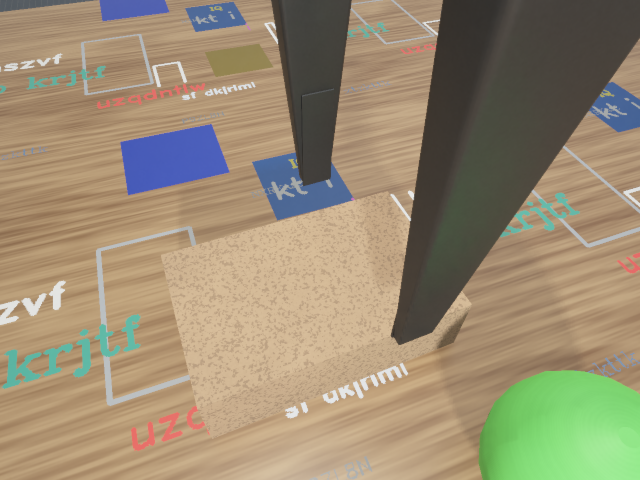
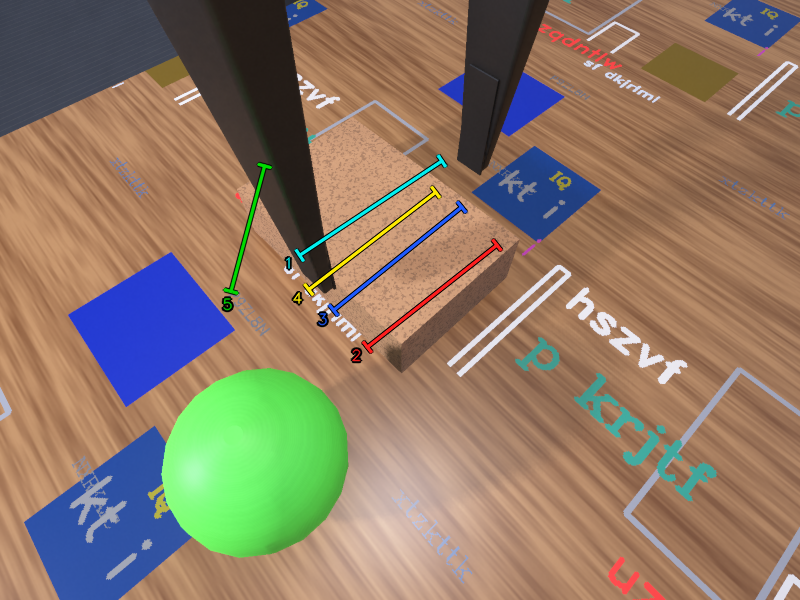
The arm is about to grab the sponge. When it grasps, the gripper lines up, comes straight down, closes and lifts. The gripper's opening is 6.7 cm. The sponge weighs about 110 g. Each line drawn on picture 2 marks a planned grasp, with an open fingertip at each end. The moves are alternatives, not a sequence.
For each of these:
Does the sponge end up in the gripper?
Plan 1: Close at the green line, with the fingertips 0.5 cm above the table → No
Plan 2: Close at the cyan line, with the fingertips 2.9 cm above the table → No
